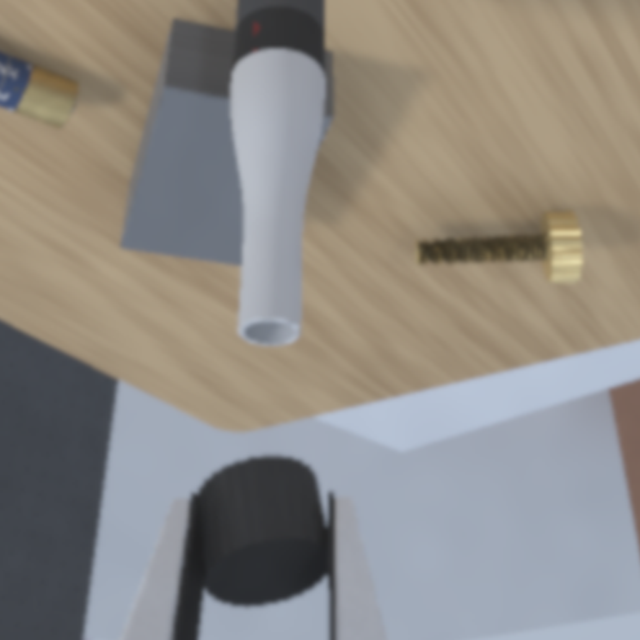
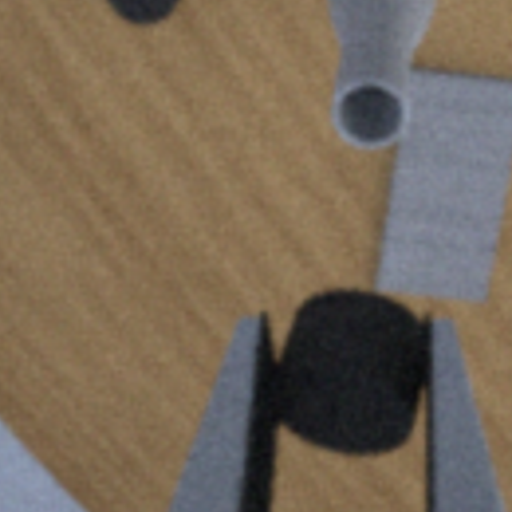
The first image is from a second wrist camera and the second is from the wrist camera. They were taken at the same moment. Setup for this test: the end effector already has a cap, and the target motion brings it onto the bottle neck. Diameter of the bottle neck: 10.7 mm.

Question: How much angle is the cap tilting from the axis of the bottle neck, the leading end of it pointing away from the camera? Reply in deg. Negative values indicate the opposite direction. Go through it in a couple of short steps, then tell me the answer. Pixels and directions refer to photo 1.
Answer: If it were straight, the cap would be seen about 73° from end-on
It's seen about 59° from end-on
Its rear end leans 73 - 59 = 14° nearer to the camera, so its leading end points further from the camera
Final answer: 14
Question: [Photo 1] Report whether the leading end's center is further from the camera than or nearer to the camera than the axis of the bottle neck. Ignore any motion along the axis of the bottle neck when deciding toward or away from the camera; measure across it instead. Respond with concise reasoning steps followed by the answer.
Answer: Photo 1: leading end at [257, 491], bottle neck at [269, 332]
Photo 2: leading end at [362, 336], bottle neck at [370, 114]
Let g be the gap along the axis, d the offset away from photo 1's camera, and s the offset to the right in photo 1
s ≈ -1.0 mm
In photo 1 it looks 21.4 mm out along the axis: 0.9 g + 0.43 d = 21.4
In photo 2 it looks 26.5 mm out along the axis: 0.42 g - 0.91 d + 0.03 s = 26.5
Solving: g = 30.9 mm, d = -14.9 mm
Final answer: nearer
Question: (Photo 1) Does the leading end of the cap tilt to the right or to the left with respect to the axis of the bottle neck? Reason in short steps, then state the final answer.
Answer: Leading end at [257, 491]
10 mm back along its center line: [267, 560]
If it were straight, that would be at [253, 569]
The difference has a component of 13.2 px to the right
At about 7.7 px/mm, that's 13.2 / 7.7 = 1.7 mm
Its rear end leans asin(1.7 / 10) = 10° that way, so its leading end points to the left
Final answer: left
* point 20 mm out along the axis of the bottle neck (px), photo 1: [265, 450]
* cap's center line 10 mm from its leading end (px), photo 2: [343, 401]
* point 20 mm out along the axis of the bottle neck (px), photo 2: [363, 182]
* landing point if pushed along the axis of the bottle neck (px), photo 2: [372, 211]
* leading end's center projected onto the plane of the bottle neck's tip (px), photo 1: [264, 290]
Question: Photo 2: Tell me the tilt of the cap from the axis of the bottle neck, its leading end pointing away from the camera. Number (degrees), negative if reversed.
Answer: -15
